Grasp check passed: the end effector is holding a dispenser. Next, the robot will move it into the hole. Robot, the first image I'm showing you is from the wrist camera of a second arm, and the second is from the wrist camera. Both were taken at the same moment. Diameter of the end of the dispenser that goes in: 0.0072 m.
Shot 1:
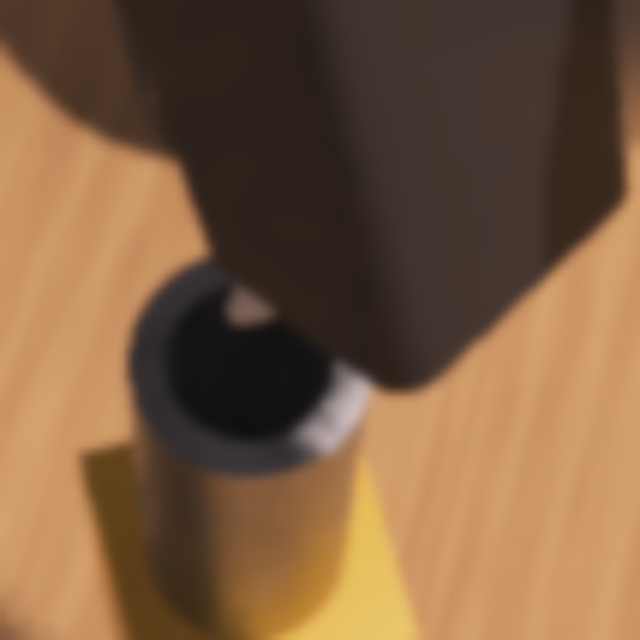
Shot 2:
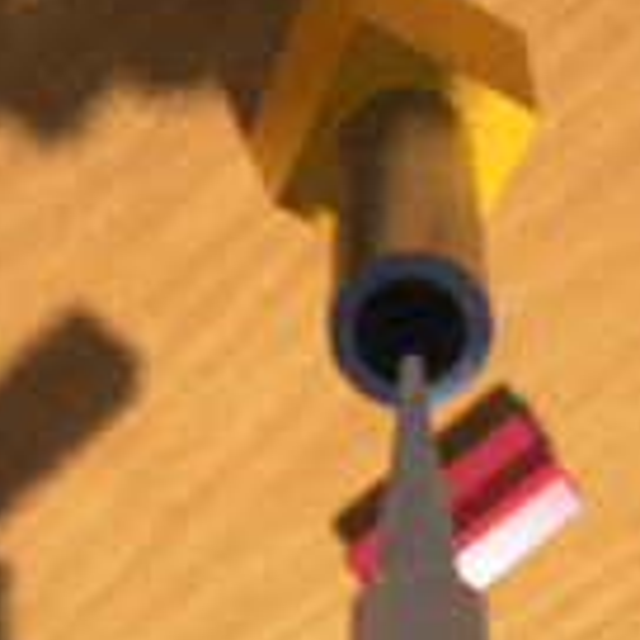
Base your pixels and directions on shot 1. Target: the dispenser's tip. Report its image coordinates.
(240, 311)
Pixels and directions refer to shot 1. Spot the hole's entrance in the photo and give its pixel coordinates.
(249, 362)
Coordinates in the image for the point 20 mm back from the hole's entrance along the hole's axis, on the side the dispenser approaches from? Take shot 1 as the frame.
(251, 207)
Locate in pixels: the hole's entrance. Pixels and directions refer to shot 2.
(410, 333)
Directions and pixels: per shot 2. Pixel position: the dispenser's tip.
(411, 361)
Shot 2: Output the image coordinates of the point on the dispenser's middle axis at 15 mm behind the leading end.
(415, 510)
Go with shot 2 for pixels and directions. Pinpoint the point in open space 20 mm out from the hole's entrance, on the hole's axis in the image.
(414, 466)
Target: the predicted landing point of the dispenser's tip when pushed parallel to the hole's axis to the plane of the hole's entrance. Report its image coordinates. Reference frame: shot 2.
(410, 325)
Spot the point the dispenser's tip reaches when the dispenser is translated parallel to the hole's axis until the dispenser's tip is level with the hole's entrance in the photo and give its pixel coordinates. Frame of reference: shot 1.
(240, 353)
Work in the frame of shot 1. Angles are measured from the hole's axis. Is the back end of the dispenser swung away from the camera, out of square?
No
